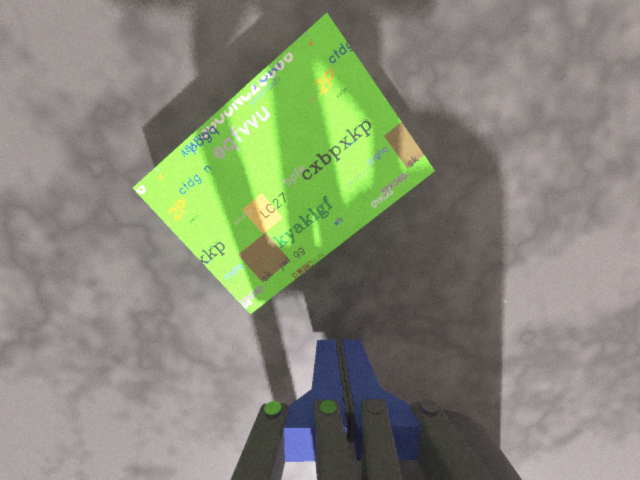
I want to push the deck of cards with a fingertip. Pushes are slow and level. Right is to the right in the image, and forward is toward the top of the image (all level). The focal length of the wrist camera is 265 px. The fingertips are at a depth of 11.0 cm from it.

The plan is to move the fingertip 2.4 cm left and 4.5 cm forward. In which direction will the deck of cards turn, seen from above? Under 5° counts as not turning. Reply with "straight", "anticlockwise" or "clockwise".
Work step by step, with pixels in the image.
The push goes from (338, 351) to (276, 246).
In the image, it goes mostly up.
The center of mass is at (287, 179).
The push's line passes left of the center of mass.
Pushing up, left of the center of mass, turns it clockwise.
Answer: clockwise

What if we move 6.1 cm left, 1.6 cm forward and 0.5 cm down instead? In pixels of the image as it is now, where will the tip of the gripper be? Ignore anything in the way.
(194, 310)

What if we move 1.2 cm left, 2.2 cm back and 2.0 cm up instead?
(310, 439)

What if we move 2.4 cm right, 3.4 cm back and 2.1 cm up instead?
(408, 468)
